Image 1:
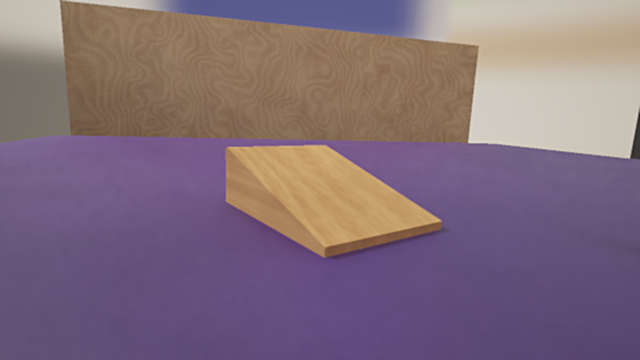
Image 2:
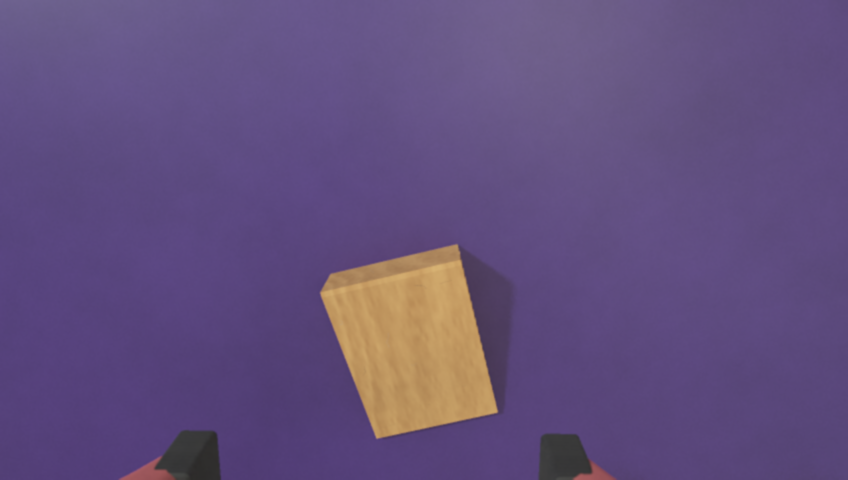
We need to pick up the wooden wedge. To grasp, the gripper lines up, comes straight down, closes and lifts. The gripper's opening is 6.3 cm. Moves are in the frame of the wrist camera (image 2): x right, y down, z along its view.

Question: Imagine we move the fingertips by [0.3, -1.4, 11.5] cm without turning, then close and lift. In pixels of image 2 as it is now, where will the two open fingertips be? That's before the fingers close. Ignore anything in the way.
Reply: [327, 322] and [491, 323]

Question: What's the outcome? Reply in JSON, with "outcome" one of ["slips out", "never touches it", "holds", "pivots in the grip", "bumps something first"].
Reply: {"outcome": "holds"}
